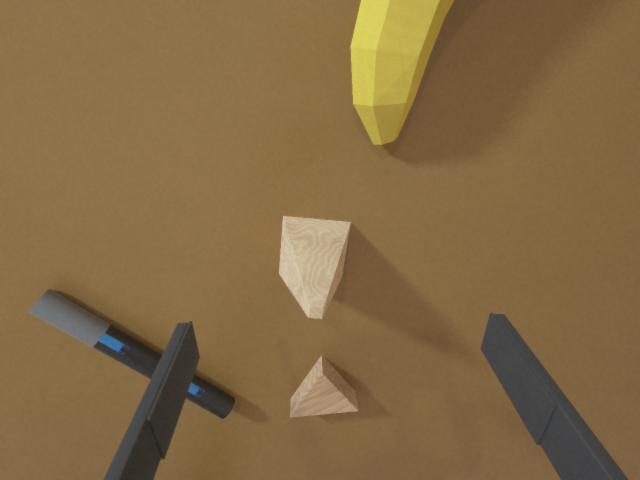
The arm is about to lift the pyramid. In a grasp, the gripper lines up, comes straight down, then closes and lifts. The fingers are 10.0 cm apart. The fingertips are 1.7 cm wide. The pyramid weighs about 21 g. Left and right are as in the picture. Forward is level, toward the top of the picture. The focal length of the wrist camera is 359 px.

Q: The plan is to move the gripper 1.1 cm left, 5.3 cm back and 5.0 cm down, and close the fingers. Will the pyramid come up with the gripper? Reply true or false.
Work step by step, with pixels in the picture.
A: Open fingertips: (216, 348) and (403, 342)
Their height above the table: 4.1 cm
Way in: clear.
Between the pads: nothing. They close 2.0 cm to the side of it.
Answer: false

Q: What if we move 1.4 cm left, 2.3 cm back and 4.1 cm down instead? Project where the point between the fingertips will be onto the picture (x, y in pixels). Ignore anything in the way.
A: (302, 313)

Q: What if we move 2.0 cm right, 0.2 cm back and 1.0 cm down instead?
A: (392, 320)
